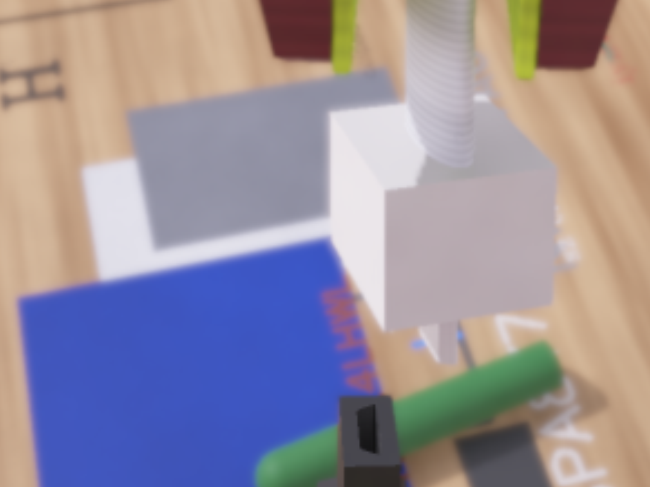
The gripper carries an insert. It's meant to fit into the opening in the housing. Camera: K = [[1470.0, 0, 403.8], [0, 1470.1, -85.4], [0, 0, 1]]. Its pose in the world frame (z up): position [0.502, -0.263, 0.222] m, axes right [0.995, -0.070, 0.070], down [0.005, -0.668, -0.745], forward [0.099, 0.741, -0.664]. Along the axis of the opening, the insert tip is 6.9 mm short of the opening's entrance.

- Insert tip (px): (436, 346)
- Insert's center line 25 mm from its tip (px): (439, 26)
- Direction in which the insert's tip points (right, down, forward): [0.00, 0.97, 0.25]
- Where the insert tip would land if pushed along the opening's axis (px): (433, 427)

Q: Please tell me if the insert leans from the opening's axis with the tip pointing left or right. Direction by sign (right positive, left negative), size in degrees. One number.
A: +2

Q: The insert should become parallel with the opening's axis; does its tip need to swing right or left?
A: Left

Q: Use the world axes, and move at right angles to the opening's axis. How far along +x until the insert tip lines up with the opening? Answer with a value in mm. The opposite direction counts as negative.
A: -4.8

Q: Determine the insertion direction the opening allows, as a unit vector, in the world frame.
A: [0.00, -0.44, -0.90]

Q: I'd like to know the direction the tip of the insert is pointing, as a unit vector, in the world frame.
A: [0.03, -0.46, -0.89]

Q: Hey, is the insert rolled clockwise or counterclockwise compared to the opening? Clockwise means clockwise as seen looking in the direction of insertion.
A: Counterclockwise

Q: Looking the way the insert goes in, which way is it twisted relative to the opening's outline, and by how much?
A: Counterclockwise, 12°

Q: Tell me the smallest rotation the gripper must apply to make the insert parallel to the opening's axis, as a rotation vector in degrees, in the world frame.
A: [1, 1, -1]
